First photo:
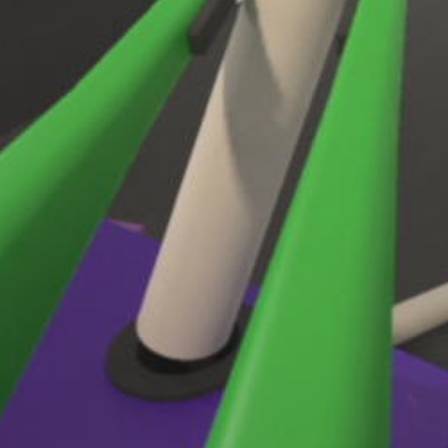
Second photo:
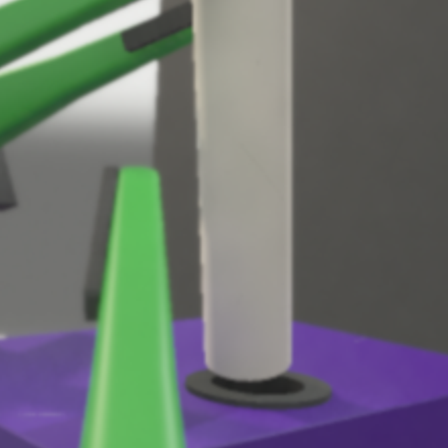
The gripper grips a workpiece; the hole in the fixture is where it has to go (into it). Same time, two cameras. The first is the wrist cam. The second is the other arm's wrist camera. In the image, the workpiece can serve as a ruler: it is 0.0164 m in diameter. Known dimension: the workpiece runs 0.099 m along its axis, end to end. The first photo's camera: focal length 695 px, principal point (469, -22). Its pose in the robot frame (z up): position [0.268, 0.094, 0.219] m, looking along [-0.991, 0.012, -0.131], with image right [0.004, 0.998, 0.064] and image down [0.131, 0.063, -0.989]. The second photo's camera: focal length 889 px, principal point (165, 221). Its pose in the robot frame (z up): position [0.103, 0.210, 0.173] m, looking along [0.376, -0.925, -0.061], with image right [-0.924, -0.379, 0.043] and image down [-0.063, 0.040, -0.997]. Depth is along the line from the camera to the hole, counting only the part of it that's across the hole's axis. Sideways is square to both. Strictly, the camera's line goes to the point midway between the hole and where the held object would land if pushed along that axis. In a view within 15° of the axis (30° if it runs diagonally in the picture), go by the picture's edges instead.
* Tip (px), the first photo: (184, 326)
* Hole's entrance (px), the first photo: (189, 341)
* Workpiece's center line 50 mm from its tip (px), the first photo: (269, 74)
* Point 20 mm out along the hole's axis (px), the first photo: (190, 240)
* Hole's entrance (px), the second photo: (257, 383)
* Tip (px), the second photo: (248, 359)
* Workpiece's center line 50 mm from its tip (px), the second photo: (243, 101)
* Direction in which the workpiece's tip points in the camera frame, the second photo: [0.05, 0.94, 0.32]
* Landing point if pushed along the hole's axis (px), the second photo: (247, 381)
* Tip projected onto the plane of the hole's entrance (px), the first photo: (184, 348)
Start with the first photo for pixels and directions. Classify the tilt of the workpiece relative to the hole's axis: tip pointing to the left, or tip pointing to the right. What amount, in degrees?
Left, 16 degrees
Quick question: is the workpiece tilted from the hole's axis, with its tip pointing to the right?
No
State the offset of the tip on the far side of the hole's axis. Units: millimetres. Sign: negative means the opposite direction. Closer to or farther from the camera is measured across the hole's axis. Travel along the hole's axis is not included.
-2
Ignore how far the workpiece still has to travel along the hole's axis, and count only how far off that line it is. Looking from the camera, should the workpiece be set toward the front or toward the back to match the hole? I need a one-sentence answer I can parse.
It should be set toward the back.
